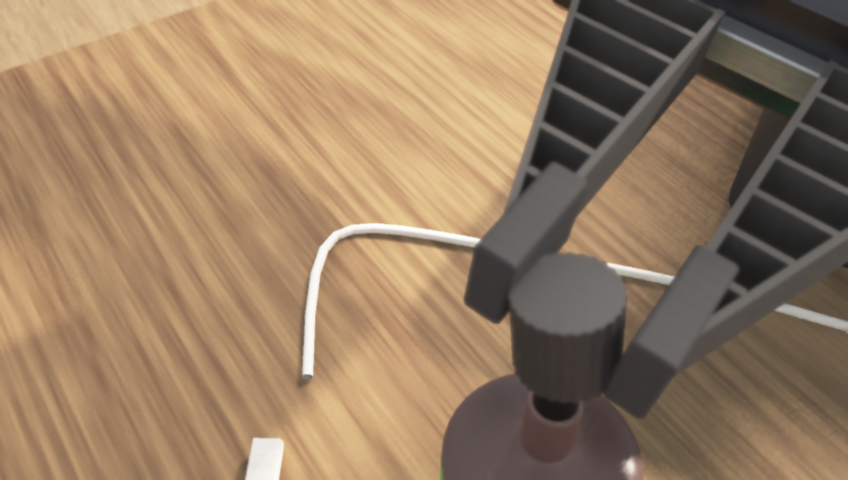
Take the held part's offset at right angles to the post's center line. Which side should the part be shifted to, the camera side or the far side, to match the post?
The far side, 3.5 mm.
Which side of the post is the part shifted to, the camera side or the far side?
The camera side, 3.5 mm.
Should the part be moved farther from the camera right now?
Yes
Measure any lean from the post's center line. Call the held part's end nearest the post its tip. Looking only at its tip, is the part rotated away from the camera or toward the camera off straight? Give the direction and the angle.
Toward the camera, 5°
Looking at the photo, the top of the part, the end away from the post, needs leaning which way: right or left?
right
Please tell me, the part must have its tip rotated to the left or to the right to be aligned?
To the left.
